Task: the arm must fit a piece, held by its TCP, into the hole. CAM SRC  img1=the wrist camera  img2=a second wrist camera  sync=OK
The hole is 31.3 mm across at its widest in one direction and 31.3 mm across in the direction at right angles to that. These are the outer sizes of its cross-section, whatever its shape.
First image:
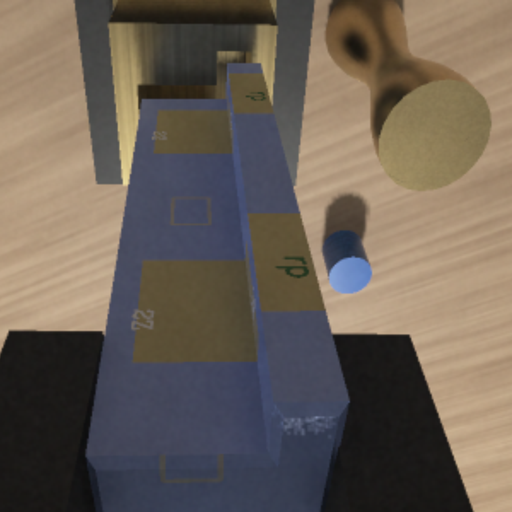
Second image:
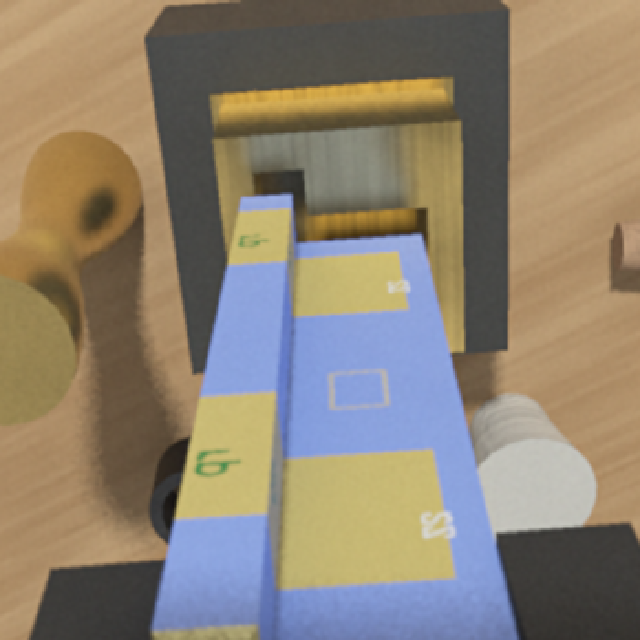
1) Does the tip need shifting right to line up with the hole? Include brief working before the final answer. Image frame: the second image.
Tip at (336, 275), hole at (345, 250)
Gap along the axis ≈ 11.0 mm
Pushed straight in, it lands at (334, 255)
Its miss has a component of 10.7 px left
Scale that way ≈ 5.35 px/mm
Offset = 10.7 / 5.35 = 2.0 mm
Answer: yes
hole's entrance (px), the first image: (194, 111)
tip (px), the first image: (200, 123)
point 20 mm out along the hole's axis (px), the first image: (192, 139)
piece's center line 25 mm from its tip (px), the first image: (201, 161)
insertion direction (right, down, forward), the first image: [-0.01, -0.69, 0.72]
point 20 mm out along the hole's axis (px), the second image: (349, 287)
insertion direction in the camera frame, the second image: [-0.04, -0.51, 0.86]
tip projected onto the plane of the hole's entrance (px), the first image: (200, 109)
